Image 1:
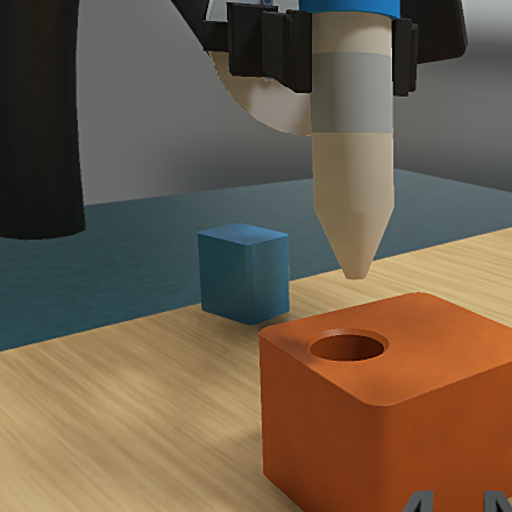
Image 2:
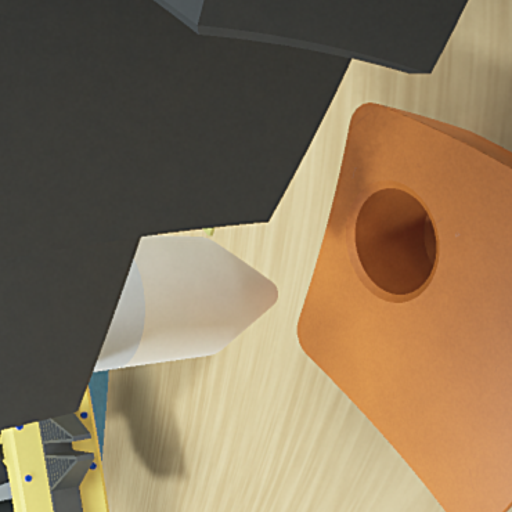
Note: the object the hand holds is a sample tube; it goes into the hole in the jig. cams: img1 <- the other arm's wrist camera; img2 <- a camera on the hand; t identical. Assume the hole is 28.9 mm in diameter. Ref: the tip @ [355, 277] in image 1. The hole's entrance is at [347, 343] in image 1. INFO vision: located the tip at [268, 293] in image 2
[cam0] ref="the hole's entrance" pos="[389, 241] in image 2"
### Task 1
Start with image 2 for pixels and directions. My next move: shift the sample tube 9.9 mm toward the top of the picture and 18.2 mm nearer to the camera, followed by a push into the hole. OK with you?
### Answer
No. Swing the sample tube's rear end 5° toward the bottom of the picture and 7° further from the camera, pivoting on its tip. Then make that move, and guide it straight in.
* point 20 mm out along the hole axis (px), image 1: [347, 296]
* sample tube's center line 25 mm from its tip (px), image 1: [354, 206]
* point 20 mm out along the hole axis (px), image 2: [347, 244]
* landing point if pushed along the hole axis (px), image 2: [347, 281]
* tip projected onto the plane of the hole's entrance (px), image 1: [354, 366]
